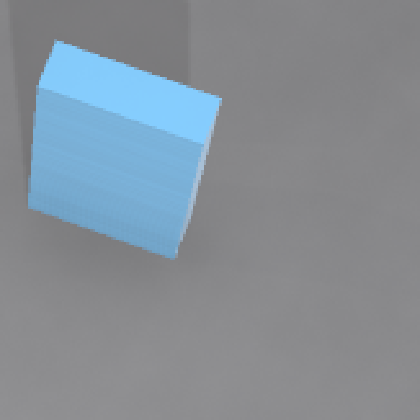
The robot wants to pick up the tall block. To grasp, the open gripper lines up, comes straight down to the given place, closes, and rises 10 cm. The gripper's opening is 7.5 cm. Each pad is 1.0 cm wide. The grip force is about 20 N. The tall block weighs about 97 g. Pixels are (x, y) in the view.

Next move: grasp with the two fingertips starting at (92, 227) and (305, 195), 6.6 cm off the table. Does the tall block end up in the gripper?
No
